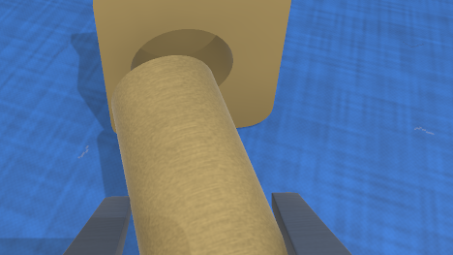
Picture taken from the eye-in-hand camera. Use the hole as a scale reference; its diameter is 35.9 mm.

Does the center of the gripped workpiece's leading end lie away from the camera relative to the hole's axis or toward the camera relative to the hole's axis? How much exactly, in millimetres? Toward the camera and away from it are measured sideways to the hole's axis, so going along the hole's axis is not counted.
3 mm toward

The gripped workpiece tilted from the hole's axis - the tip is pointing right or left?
left

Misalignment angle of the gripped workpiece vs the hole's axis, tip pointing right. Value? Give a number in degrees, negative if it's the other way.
-9
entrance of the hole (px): (182, 67)
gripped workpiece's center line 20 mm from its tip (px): (180, 146)
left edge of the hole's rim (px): (131, 75)
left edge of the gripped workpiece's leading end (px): (112, 108)
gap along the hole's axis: 13 mm
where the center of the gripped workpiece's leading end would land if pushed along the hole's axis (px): (160, 64)
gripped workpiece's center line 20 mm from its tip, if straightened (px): (170, 148)
